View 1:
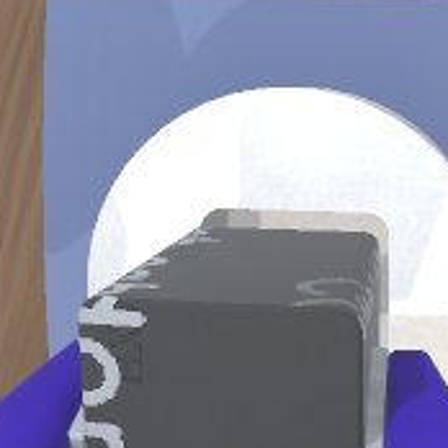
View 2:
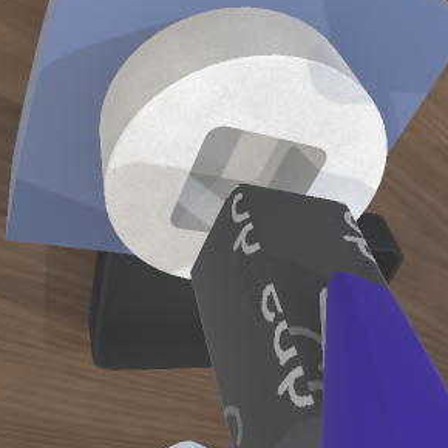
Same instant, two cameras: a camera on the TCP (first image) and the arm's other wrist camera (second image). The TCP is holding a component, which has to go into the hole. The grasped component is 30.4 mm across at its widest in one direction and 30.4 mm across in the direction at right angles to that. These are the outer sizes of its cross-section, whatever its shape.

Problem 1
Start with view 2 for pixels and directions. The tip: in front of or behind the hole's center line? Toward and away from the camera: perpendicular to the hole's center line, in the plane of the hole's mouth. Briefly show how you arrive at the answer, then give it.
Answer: View 2: tip at (267, 239), hole at (247, 188)
View 1: tip at (283, 323), hole at (293, 304)
Let g be the gap along the axis, d the offset away from view 2's camera, and s the offset to the right in view 2
s ≈ 0.4 mm
In view 2 it looks 12.9 mm out along the axis: 0.68 g + 0.73 d = 12.9
In view 1 it looks 3.5 mm out along the axis: 0.25 g - 0.89 d - 0.38 s = 3.5
Solving: g = 18.0 mm, d = 0.9 mm
Answer: Behind

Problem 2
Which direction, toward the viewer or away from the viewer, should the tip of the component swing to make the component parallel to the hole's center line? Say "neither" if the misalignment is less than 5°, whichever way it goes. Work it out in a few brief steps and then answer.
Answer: If it were straight, the component would be seen about 48° from end-on
It's seen about 48° from end-on
Its tail end leans 48 - 48 = 0°
Answer: neither

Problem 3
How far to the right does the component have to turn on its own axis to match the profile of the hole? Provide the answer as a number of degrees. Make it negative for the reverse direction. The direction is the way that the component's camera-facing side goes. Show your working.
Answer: Across its tip, its midline runs from (210, 231) to (319, 247)
Matched to the hole, that would run from (210, 231) to (319, 247)
So it's rolled about 0°
Answer: 0

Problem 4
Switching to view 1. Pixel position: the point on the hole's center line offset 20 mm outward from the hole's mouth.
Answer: (278, 332)

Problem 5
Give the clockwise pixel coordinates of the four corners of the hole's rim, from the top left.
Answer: (200, 207), (389, 213), (388, 397), (203, 390)

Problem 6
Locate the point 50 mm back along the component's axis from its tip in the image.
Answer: (225, 430)

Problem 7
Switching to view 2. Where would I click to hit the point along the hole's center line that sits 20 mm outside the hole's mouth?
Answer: (267, 244)

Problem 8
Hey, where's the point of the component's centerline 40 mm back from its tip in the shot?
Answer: (319, 383)

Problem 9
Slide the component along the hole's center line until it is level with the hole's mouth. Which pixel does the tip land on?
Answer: (250, 190)

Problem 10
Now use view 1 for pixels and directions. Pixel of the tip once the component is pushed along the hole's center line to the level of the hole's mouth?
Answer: (296, 299)
